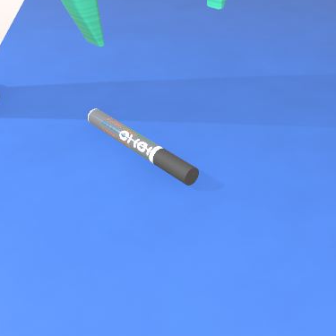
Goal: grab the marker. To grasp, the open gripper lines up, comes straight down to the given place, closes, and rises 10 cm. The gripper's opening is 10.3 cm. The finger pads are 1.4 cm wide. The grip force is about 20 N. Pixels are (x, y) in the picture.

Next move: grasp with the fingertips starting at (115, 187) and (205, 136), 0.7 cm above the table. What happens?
It's held firmly, and lifts cleanly.
